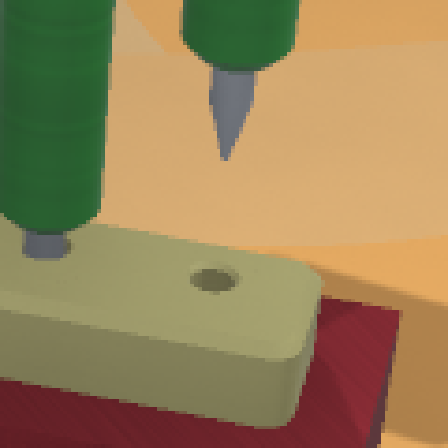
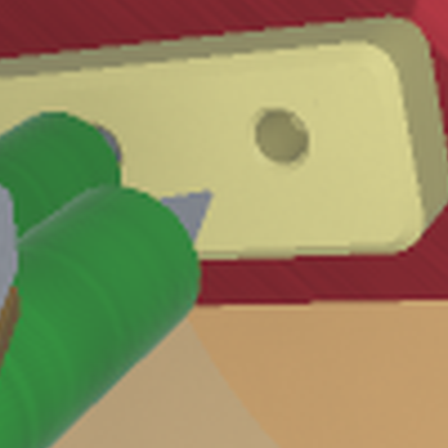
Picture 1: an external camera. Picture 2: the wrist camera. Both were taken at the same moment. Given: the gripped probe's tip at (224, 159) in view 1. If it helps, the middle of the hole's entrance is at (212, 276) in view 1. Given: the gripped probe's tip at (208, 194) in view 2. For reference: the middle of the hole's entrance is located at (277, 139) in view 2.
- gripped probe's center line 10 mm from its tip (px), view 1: (233, 80)
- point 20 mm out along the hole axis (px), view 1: (228, 125)
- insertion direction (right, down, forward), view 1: [-0.09, 0.70, 0.71]
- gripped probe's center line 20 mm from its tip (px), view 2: (98, 284)
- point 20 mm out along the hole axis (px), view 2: (187, 214)
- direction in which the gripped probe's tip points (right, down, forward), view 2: [0.40, -0.33, 0.86]
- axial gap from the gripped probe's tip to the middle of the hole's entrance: 16 mm
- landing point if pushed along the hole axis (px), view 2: (277, 138)
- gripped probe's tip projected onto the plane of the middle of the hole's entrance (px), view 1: (212, 275)
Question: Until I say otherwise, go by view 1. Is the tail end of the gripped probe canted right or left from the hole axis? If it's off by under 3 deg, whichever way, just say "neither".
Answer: neither
